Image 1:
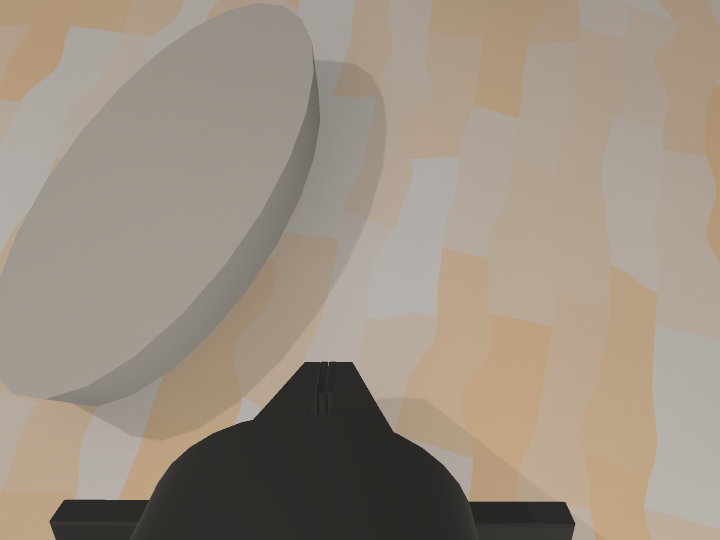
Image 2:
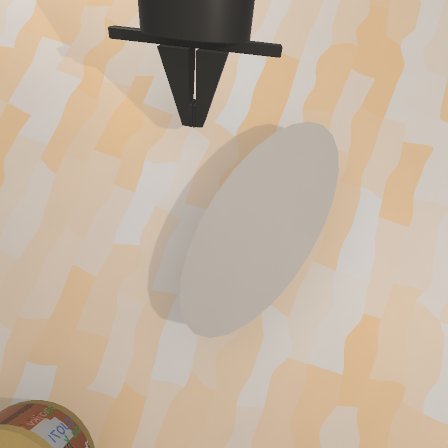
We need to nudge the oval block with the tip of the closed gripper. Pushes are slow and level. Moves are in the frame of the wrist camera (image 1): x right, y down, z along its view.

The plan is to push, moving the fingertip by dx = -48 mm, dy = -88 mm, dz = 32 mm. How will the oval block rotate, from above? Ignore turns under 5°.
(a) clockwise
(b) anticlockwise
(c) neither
b

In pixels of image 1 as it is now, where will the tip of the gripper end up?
(201, 117)

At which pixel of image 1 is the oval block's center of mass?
(183, 190)

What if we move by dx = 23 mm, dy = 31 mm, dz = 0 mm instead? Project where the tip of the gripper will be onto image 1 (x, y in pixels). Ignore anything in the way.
(408, 487)

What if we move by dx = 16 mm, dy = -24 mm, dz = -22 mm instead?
(389, 305)
